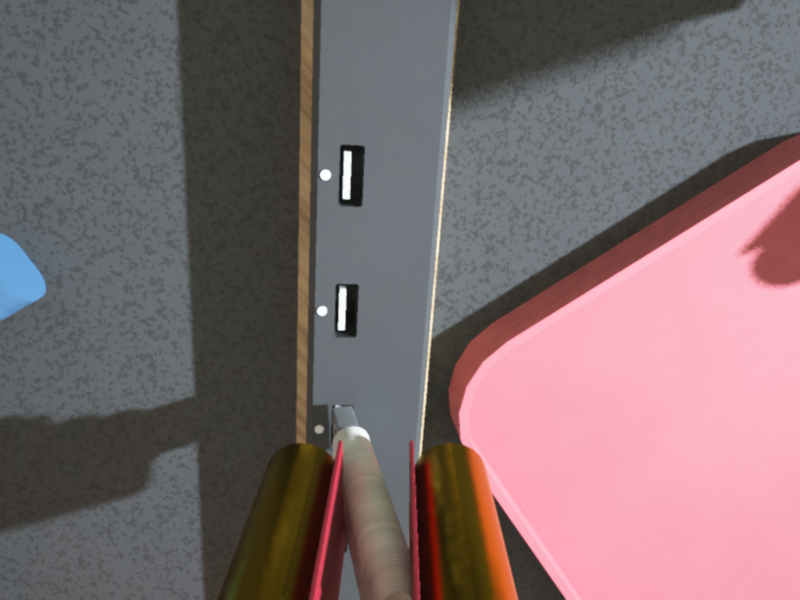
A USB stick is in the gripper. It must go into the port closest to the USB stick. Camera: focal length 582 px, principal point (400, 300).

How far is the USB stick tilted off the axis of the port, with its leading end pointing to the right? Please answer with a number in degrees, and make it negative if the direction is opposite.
-7
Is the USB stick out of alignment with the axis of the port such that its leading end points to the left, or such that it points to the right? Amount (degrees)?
left, 7°
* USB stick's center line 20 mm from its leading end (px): (357, 481)
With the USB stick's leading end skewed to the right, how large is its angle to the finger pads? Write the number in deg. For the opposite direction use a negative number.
-14
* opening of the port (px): (341, 428)
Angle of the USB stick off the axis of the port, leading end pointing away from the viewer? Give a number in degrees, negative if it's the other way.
-1
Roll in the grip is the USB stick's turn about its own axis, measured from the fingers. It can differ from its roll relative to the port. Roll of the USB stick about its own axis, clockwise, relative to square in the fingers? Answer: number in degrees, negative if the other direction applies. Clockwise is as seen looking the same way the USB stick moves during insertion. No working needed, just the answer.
0
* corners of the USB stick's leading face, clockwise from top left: (331, 407), (351, 405), (352, 450), (333, 453)
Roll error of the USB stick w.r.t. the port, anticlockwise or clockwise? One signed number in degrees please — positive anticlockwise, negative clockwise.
+4
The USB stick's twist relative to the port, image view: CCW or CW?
CCW
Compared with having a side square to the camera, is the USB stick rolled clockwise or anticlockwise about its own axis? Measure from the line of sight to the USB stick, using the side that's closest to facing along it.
clockwise
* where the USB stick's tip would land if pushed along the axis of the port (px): (342, 421)
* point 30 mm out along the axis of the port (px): (345, 510)
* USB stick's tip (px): (342, 429)
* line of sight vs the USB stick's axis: 31°
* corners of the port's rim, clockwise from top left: (331, 404), (353, 404), (351, 451), (330, 452)
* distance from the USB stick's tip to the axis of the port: 2.0 mm
